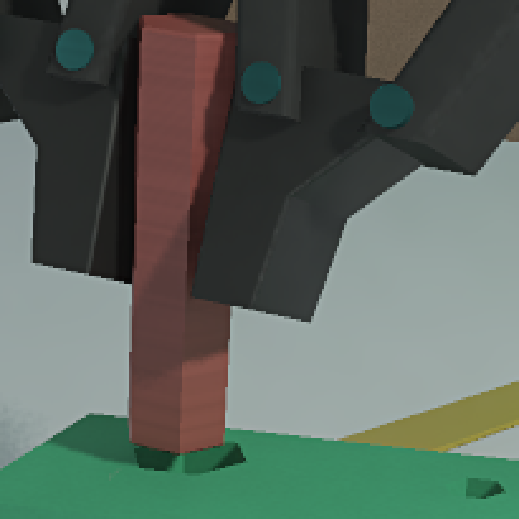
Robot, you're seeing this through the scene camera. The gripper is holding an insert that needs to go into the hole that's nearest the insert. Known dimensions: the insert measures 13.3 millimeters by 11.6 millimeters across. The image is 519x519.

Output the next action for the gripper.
Swing the insert's upper end 4° left and 5° farther from the camera, pivoting on its lower end. Twist it 3° counterclockwise, as seen from its upper end. Shift the insert 1.7 mm right and 1.2 mm farther from the camera. Then guide it straight in.
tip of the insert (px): (175, 435)
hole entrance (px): (189, 455)
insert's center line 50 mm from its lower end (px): (192, 24)
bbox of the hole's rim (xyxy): [134, 437, 245, 474]
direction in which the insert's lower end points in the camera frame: [-0.10, 0.88, 0.46]
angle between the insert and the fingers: 20°
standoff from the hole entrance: 3.1 mm
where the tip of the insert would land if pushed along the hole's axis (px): (176, 458)
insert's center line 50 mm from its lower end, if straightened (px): (159, 17)
